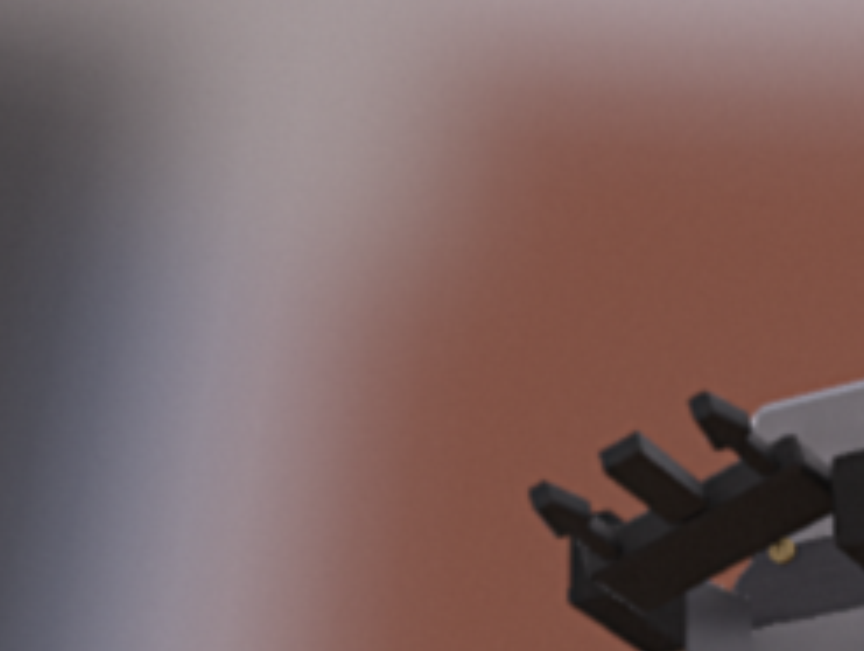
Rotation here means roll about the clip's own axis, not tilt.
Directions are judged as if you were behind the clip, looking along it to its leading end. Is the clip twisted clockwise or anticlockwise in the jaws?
Clockwise
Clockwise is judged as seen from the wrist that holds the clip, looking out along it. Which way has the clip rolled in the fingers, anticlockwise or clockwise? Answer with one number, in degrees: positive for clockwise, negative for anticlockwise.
17
